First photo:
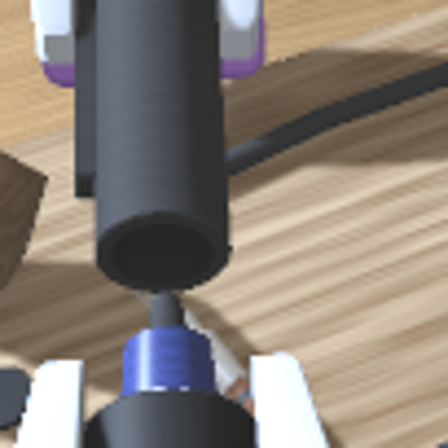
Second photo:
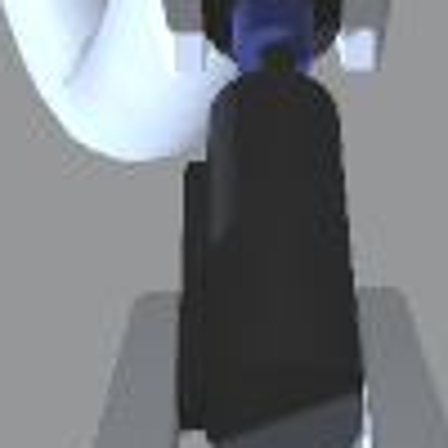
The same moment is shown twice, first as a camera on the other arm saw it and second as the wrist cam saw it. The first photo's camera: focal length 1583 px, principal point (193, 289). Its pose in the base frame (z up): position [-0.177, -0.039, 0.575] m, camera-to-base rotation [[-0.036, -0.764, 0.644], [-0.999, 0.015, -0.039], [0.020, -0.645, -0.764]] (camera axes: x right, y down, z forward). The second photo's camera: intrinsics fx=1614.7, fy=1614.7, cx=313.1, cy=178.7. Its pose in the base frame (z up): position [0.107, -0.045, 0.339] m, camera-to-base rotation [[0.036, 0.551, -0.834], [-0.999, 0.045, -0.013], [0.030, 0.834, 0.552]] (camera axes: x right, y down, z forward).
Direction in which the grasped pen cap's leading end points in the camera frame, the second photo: [-0.04, -0.63, 0.78]

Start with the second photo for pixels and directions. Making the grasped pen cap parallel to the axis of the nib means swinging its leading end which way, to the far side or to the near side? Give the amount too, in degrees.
0°

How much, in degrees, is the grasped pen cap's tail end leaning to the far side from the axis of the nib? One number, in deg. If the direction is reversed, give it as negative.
0
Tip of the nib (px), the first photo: (166, 300)
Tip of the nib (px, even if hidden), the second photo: (275, 90)
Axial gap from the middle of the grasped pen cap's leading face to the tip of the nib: 6.3 mm
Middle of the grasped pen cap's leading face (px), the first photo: (162, 255)
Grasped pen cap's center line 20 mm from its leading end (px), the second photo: (277, 229)
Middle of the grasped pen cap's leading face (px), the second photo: (273, 120)
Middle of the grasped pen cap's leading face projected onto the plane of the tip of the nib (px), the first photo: (164, 300)
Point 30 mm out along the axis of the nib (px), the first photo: (160, 98)
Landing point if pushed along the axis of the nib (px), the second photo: (272, 90)
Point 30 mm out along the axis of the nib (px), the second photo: (280, 252)
